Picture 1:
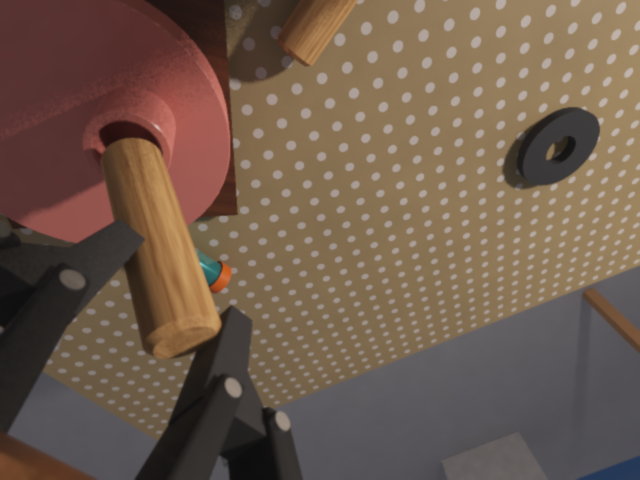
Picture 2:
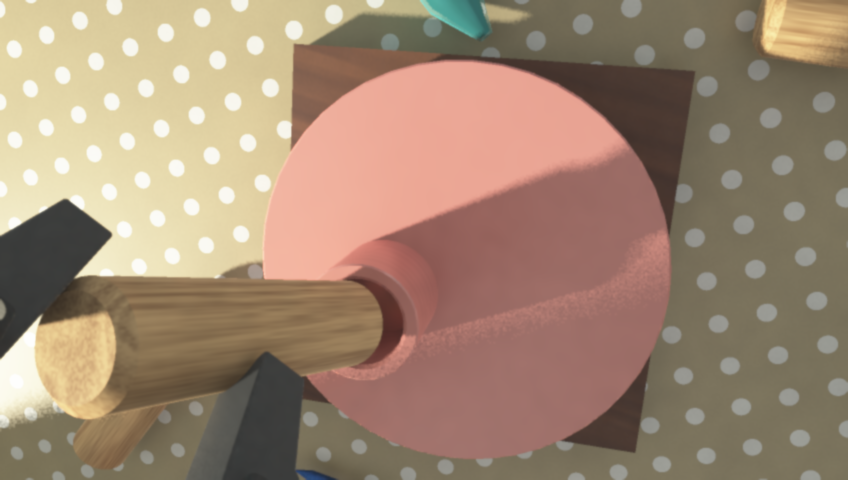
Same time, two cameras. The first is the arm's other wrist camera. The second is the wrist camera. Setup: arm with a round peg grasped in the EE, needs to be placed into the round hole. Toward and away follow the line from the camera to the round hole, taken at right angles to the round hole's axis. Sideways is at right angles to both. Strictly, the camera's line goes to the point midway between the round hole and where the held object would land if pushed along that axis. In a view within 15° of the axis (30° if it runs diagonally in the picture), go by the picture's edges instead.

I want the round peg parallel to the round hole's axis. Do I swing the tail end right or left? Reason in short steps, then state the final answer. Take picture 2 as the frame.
Tip at [349, 323]
50 mm back along its center line: [192, 336]
If it were straight, that would be at [255, 427]
The difference has a component of 67.2 px left
At about 5.82 px/mm, that's 67.2 / 5.82 = 11.5 mm
Its tail end leans asin(11.5 / 50) = 13° that way, so its tip points right
=> right
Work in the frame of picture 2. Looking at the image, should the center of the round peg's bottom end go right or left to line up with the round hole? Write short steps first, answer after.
Tip at [349, 323], round hole at [358, 323]
Gap along the axis ≈ 2.8 mm
Pushed straight in, it lands at [352, 318]
Its miss has a component of 5.7 px left
Scale that way ≈ 4.16 px/mm
Offset = 5.7 / 4.16 = 1.4 mm
=> right
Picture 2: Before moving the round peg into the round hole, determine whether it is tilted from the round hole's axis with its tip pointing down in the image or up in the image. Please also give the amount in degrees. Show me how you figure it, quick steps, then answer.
Tip at [349, 323]
50 mm back along its center line: [192, 336]
If it were straight, that would be at [255, 427]
The difference has a component of 77.1 px up in the image
At about 5.84 px/mm, that's 77.1 / 5.84 = 13.2 mm
Its tail end leans asin(13.2 / 50) = 15° that way, so its tip points down in the image
=> 15 degrees down
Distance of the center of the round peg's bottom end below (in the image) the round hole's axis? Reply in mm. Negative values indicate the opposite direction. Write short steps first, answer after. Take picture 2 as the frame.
Tip at [349, 323], round hole at [358, 323]
Gap along the axis ≈ 2.8 mm
Pushed straight in, it lands at [352, 318]
Its miss has a component of 4.1 px up in the image
Scale that way ≈ 4.1 px/mm
Offset = 4.1 / 4.1 = 1.0 mm
=> -1.0
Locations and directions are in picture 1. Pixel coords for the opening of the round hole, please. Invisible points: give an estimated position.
[127, 151]
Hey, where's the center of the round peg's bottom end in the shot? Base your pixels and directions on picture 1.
[131, 157]
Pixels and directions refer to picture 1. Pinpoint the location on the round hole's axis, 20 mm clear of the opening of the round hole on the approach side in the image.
[117, 180]
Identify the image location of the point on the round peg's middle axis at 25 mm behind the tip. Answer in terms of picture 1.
[146, 209]
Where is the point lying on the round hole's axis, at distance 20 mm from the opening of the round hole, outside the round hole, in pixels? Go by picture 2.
[330, 356]
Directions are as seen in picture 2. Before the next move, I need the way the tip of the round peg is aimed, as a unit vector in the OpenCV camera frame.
[0.41, 0.07, 0.91]
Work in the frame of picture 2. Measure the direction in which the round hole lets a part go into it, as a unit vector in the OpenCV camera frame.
[0.19, -0.21, 0.96]
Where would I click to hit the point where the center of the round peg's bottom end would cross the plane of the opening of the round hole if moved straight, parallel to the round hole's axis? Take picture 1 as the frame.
[132, 154]
